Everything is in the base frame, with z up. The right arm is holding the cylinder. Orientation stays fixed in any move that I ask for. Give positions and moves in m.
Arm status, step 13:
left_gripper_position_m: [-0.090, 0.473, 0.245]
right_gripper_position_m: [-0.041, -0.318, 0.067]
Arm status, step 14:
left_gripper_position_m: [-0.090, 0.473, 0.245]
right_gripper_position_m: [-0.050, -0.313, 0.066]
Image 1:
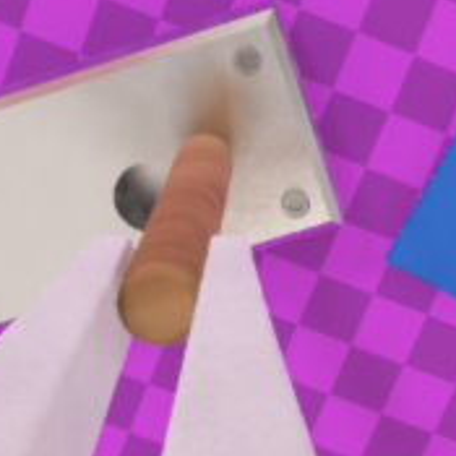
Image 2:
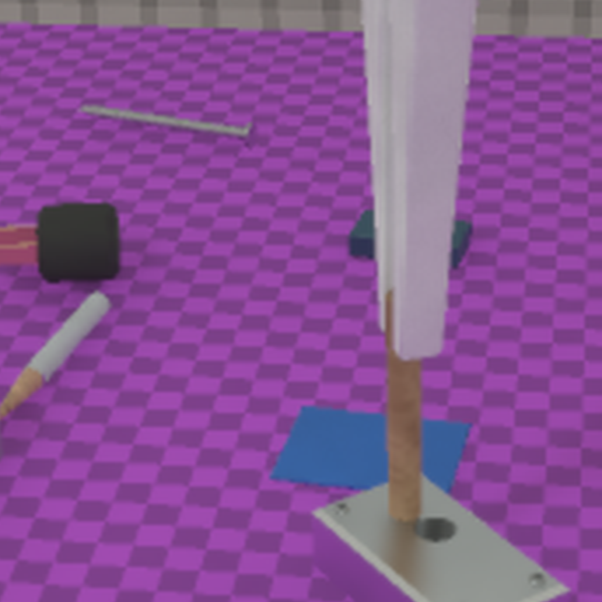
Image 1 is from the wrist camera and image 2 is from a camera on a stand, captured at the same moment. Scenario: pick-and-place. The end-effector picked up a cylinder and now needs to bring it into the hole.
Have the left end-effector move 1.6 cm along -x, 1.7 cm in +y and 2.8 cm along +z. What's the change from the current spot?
[-0.016, 0.017, 0.028]
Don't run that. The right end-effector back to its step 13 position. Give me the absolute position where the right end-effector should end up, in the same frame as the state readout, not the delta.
[-0.041, -0.318, 0.067]
